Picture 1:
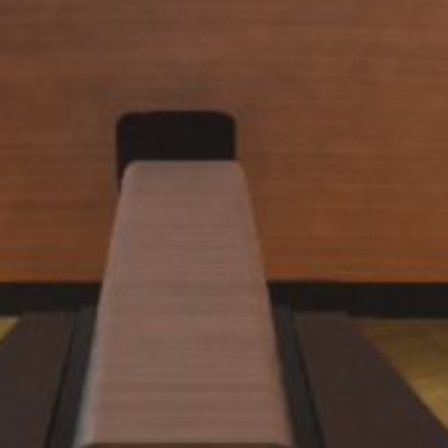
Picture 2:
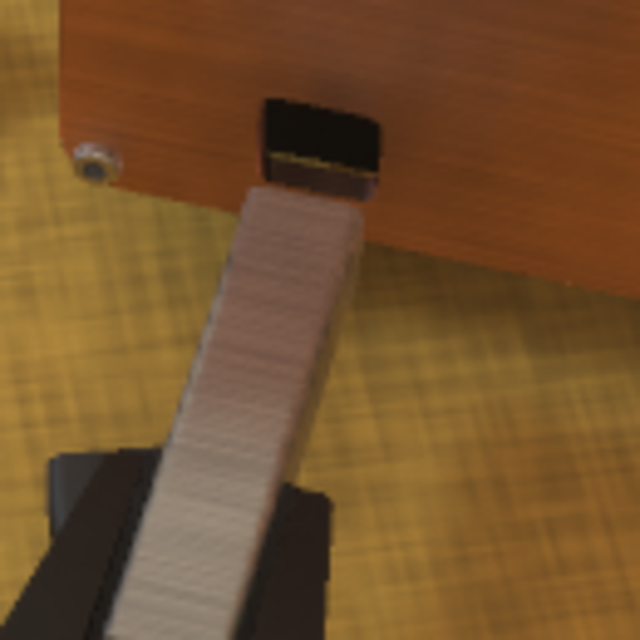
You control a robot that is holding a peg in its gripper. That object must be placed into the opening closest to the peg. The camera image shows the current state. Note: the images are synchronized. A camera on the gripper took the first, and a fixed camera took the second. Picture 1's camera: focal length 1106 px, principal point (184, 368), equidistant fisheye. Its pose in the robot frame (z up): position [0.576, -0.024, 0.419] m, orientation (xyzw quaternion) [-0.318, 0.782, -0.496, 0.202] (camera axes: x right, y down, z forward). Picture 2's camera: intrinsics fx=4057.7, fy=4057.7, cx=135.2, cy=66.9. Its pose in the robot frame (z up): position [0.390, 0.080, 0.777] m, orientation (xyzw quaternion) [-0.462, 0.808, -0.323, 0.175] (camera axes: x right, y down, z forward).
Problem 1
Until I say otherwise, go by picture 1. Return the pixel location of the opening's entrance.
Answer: (176, 170)

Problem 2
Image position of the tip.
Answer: (184, 218)

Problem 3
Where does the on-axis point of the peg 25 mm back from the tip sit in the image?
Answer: (184, 287)

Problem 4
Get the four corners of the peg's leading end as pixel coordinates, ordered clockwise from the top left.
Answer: (123, 160), (245, 160), (242, 273), (126, 273)

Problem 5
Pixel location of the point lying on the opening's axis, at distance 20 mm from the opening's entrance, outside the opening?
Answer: (175, 212)

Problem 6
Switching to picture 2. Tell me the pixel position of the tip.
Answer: (303, 234)

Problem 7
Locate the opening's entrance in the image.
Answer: (317, 149)

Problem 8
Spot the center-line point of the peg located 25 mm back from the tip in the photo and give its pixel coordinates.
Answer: (258, 379)

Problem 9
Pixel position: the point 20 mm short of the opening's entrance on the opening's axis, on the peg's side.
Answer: (282, 261)

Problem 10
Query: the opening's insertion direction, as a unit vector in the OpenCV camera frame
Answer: [0.26, -0.70, 0.66]

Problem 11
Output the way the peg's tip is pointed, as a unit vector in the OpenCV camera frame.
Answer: [0.26, -0.70, 0.66]

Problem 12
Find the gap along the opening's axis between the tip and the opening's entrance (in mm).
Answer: 12.0

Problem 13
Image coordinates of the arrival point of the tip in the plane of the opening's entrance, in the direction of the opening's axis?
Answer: (324, 167)

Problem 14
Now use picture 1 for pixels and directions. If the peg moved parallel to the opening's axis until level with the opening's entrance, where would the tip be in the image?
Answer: (184, 192)

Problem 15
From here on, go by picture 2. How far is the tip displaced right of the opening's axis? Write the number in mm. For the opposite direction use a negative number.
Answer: 1.6

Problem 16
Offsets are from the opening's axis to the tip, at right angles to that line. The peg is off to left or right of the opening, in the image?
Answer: Right

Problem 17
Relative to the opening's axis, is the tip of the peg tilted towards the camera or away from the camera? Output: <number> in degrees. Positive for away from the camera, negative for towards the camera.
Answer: 0.0

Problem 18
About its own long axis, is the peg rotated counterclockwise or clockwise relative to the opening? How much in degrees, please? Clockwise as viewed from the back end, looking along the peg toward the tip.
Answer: 0.0 degrees

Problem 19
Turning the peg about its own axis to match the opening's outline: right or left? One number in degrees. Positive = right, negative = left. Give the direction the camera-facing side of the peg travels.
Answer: 0.0

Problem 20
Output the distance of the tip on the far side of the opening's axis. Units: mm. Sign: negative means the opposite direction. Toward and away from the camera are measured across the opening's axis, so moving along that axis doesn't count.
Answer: 3.0

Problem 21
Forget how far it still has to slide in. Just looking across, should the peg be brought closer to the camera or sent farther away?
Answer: closer

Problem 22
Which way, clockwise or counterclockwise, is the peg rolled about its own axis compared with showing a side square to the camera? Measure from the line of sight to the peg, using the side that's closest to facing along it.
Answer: counterclockwise
